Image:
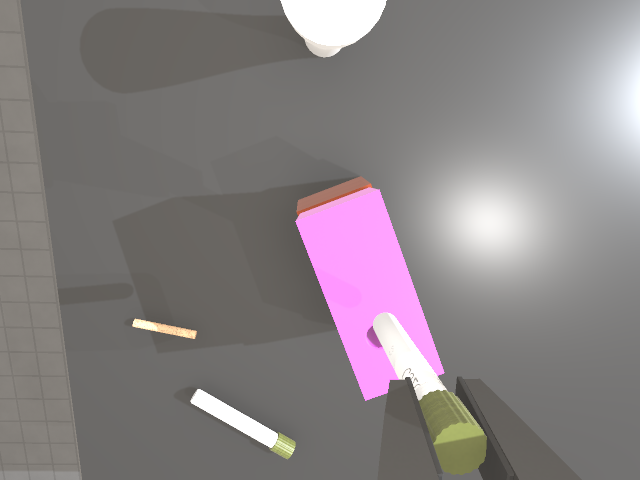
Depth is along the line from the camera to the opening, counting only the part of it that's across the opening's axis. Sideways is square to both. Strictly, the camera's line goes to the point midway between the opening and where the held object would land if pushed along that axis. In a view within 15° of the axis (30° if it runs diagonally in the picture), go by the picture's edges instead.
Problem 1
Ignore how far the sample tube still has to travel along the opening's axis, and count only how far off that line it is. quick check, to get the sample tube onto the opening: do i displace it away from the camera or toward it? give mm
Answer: away from the camera, 11.1 mm
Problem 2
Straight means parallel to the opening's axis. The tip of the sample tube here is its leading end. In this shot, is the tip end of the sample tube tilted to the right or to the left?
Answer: It's tilted to the left.
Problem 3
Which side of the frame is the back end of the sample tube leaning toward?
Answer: Right
